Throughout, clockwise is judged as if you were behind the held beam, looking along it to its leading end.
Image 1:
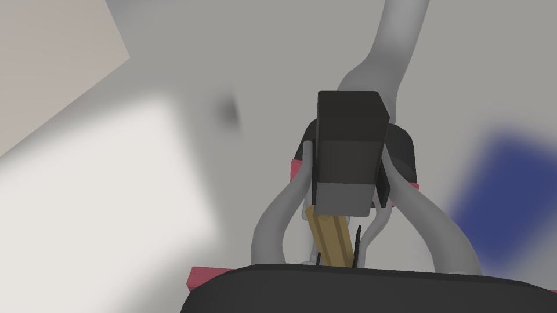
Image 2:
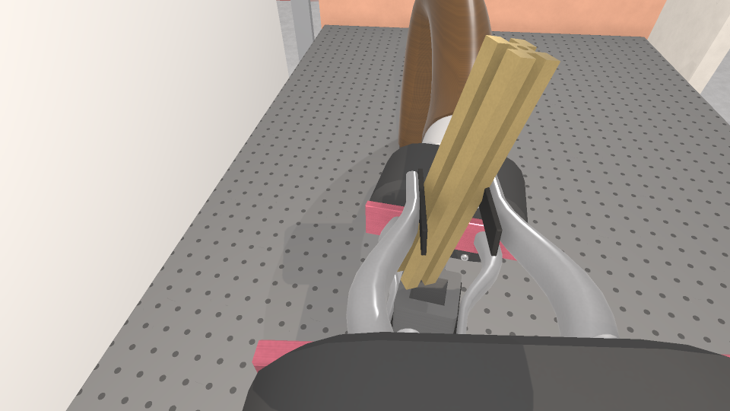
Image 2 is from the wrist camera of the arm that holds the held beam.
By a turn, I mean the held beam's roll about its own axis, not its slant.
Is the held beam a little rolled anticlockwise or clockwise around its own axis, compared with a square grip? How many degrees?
28° anticlockwise

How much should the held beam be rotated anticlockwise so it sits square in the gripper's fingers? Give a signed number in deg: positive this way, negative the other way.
-28
